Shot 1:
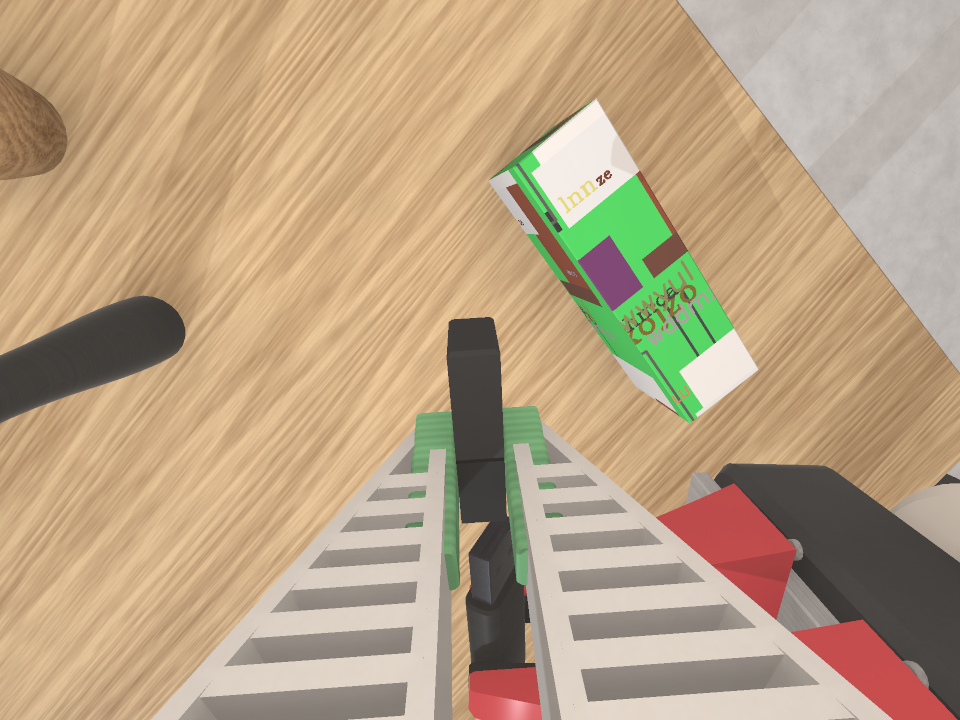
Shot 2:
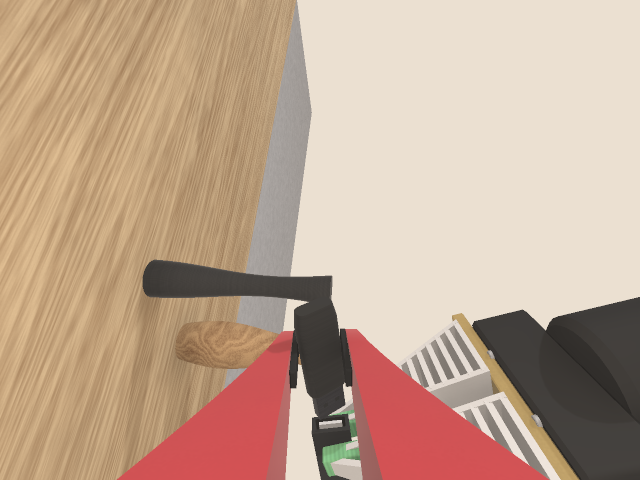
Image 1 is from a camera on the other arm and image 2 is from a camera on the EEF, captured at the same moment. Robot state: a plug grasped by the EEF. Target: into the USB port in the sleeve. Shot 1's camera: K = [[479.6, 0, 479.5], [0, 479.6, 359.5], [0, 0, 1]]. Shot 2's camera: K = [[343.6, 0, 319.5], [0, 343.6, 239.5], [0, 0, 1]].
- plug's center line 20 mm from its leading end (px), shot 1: (496, 606)
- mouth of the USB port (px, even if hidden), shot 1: (482, 494)
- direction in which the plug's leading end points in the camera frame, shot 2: [0.14, 0.92, 0.36]
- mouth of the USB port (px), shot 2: (330, 422)
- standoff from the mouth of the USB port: 9 mm
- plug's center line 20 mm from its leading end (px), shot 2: (323, 369)
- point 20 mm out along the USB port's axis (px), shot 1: (487, 571)
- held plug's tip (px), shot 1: (492, 534)
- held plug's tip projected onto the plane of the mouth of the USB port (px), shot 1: (490, 497)
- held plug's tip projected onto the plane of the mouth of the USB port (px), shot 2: (333, 425)
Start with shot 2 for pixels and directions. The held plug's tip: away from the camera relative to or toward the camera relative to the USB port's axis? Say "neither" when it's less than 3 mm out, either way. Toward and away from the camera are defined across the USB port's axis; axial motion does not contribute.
neither
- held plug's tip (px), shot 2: (330, 409)
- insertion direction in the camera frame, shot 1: [-0.05, -0.91, -0.41]
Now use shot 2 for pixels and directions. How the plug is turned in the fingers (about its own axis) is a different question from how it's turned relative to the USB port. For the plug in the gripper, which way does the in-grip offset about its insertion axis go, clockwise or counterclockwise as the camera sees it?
counterclockwise
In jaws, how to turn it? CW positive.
+29°
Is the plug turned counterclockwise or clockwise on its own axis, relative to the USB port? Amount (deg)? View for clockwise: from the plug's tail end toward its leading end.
30 degrees counterclockwise
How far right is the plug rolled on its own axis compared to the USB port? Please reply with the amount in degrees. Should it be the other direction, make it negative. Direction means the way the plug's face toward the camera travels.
+30
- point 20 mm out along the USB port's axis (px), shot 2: (323, 385)
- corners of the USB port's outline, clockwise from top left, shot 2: (315, 419), (344, 416), (345, 426), (315, 429)
